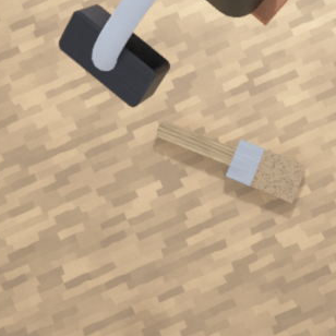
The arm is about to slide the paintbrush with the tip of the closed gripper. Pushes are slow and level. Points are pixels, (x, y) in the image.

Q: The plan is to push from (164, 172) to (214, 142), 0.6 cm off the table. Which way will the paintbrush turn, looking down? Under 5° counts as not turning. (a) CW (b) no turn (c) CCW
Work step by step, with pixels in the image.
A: In the image, it goes mostly right.
The center of mass is at (238, 160).
The push's line passes above the center of mass.
Pushing right, above the center of mass, turns it clockwise.
Answer: a
